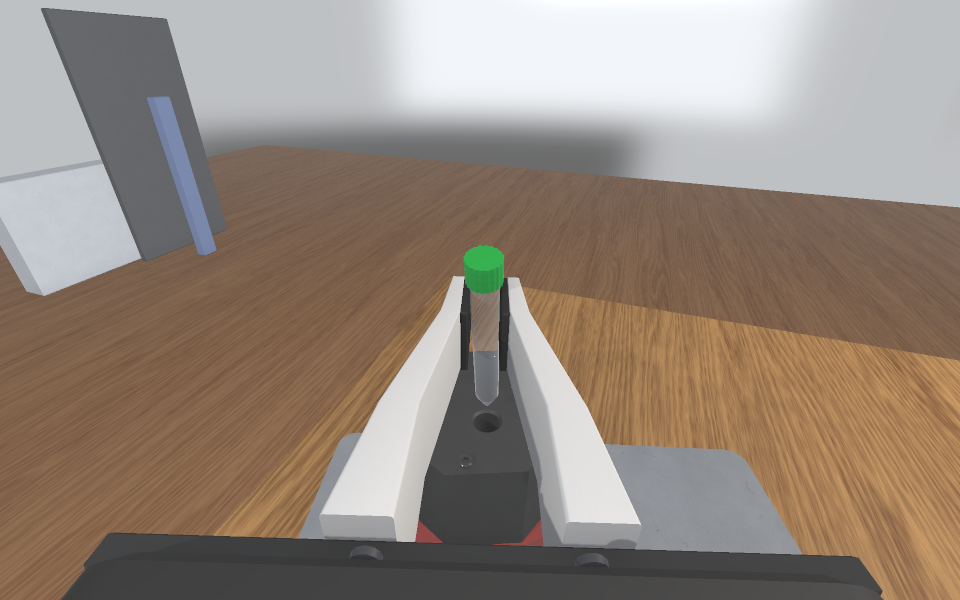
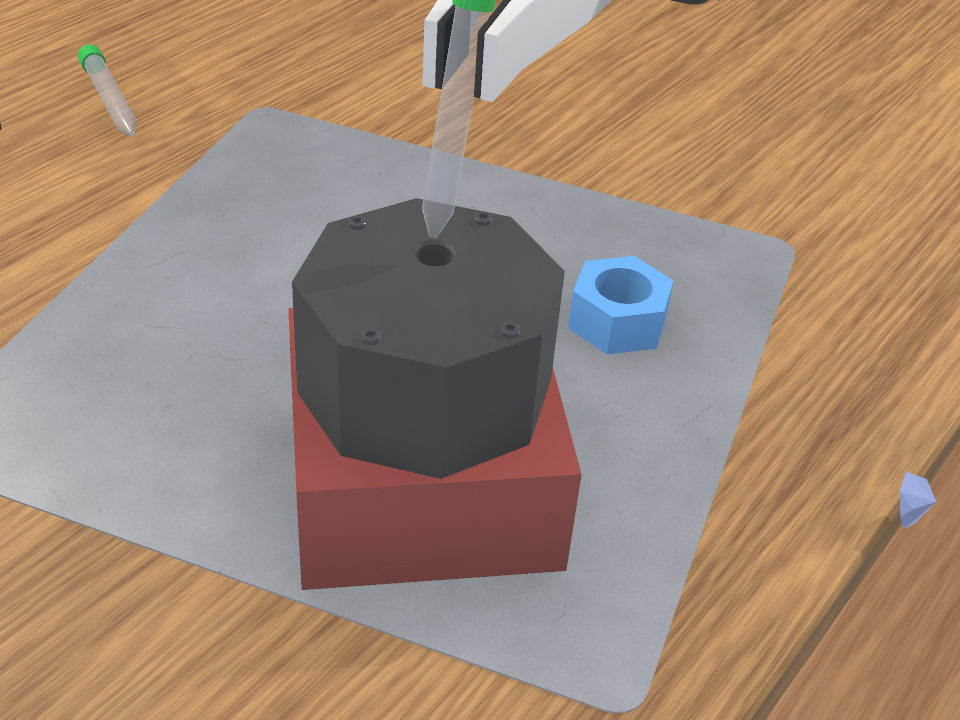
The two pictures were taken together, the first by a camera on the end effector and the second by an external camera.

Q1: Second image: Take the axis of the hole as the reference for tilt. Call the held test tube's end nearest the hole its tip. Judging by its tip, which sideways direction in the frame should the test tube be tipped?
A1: Right
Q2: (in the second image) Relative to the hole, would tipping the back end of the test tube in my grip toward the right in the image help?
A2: No
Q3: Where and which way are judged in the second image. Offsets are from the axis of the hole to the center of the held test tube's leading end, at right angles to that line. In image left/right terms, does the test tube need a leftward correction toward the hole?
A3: No
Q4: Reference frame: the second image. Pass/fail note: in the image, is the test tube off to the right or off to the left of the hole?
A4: Off to the left
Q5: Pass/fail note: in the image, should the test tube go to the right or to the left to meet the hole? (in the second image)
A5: To the right
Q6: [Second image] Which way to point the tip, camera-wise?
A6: Away from the camera.
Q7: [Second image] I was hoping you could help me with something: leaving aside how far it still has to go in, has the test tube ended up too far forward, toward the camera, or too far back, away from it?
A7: forward
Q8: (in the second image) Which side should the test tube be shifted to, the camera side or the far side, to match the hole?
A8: The far side, 2.3 mm.
